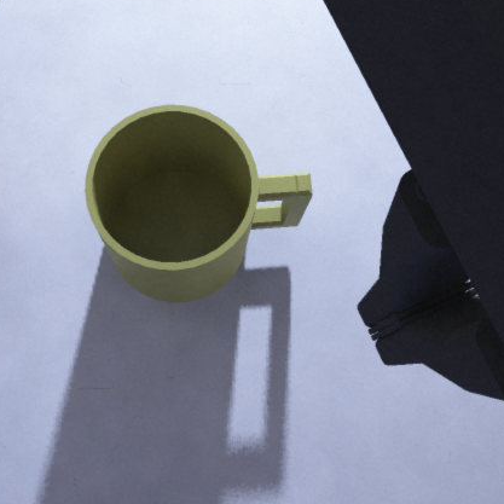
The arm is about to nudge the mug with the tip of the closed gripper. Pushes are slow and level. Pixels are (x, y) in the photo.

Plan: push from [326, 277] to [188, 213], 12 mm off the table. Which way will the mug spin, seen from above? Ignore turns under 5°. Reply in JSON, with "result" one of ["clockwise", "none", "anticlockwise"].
{"result": "anticlockwise"}
